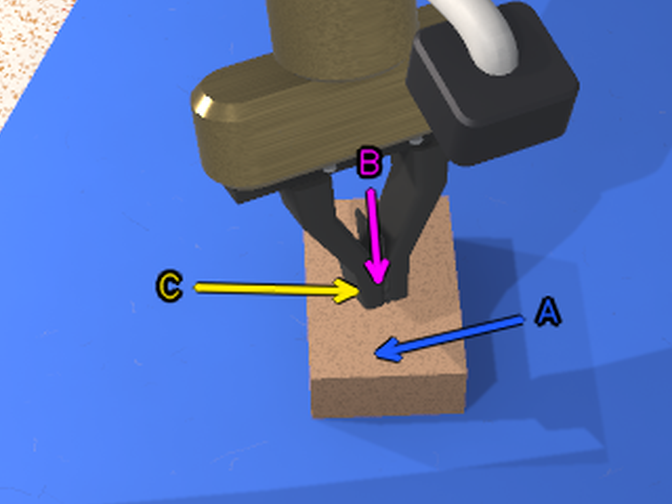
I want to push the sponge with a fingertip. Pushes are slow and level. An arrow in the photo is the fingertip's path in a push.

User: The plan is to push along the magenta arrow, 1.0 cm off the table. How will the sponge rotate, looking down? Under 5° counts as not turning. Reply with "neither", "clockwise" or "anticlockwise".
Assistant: neither
